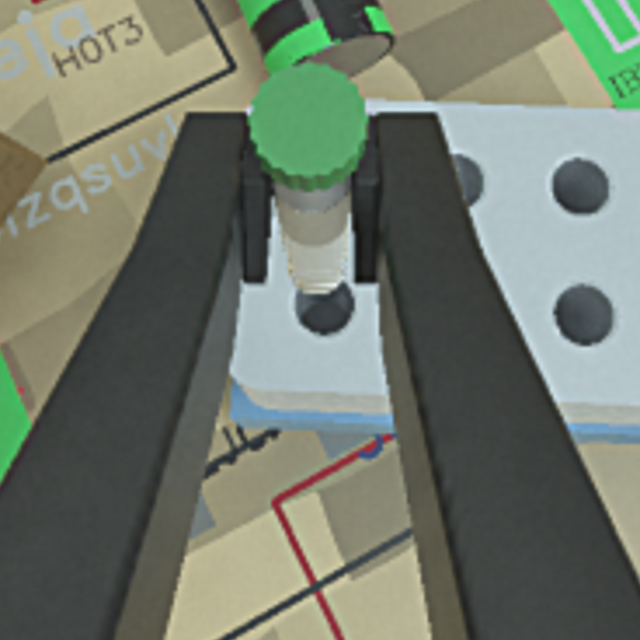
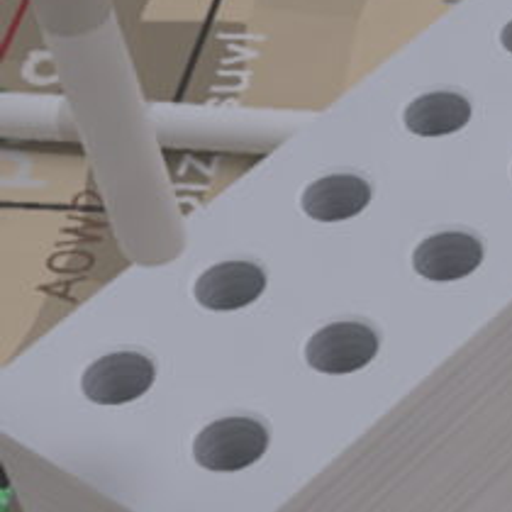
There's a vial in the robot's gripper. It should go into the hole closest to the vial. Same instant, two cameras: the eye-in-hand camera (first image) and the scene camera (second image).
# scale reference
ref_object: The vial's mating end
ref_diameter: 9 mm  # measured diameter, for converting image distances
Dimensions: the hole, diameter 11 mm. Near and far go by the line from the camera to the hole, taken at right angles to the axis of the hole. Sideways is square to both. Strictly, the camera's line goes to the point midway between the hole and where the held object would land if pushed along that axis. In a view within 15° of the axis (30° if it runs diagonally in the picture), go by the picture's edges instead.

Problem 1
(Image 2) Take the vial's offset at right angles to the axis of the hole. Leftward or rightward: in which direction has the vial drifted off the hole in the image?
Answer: Leftward

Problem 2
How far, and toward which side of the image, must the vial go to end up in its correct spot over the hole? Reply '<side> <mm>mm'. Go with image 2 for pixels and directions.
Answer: right 1mm
